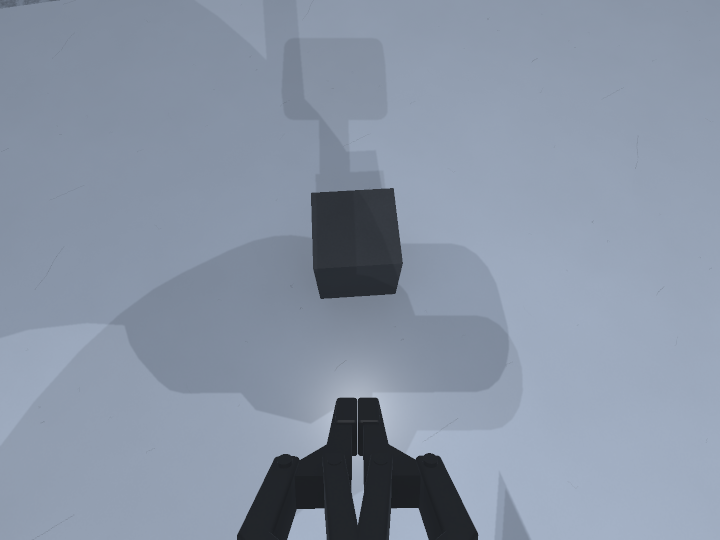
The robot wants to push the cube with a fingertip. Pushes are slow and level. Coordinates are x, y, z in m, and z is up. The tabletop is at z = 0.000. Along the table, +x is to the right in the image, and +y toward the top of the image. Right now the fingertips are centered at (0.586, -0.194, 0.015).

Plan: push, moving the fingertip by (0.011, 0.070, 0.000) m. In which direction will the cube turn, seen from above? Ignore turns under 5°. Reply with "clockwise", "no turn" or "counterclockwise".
counterclockwise
